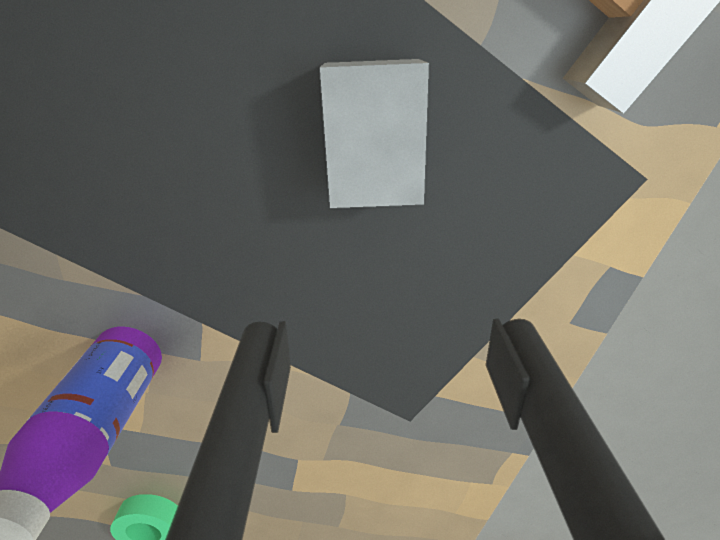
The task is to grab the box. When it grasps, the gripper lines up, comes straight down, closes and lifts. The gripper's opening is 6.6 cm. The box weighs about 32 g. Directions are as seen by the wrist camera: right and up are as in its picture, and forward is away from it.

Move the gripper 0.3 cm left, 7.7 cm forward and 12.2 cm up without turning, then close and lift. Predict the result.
It's held firmly, and lifts cleanly.

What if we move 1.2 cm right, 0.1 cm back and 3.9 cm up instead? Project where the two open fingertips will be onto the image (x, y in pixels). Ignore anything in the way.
(325, 225) and (525, 223)

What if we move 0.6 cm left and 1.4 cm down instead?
(269, 386) and (469, 383)

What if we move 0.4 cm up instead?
(288, 333) and (488, 331)

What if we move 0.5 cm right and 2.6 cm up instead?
(304, 266) and (505, 264)
